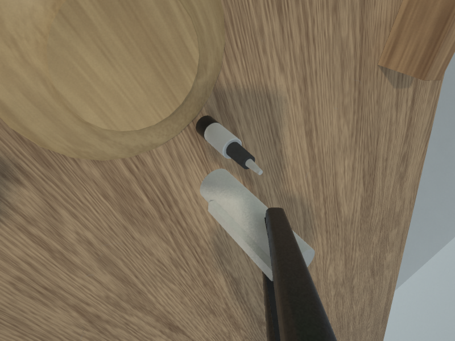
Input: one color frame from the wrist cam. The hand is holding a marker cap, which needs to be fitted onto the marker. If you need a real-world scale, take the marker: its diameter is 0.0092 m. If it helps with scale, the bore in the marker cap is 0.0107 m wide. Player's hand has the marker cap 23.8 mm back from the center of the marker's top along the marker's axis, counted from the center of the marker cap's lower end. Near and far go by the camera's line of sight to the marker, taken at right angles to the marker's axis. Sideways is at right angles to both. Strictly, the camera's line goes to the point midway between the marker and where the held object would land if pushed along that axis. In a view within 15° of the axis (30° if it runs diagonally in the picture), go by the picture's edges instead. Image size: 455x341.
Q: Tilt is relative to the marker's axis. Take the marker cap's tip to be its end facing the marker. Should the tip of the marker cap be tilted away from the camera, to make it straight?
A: Yes
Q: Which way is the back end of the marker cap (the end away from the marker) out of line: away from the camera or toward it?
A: Away from the camera
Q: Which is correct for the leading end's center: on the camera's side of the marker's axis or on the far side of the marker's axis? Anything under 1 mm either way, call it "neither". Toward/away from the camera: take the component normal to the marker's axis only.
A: camera's side
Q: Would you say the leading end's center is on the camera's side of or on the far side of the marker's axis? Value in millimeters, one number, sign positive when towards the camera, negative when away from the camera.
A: 46
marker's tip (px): [260, 172]
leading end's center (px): [214, 183]
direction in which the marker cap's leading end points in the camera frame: [-0.58, -0.53, 0.61]
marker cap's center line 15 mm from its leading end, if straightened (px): [236, 206]
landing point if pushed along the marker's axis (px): [185, 152]
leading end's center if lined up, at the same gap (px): [291, 198]
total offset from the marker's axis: 49 mm
